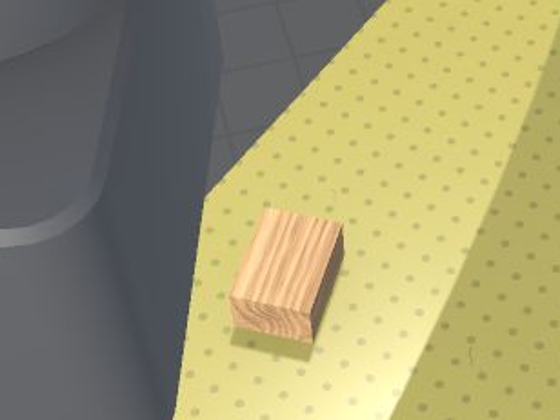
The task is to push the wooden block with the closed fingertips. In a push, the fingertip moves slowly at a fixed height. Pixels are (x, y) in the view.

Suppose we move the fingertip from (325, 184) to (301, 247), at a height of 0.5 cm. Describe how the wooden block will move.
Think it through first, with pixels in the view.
In the view, it goes mostly down.
The center of mass is at (288, 274). Projected to the push's height, it's at (289, 280).
The push's line passes through the center of mass.
Pushing down, through the center of mass, slides it with almost no turn.
Answer: It slides along with almost no turn.
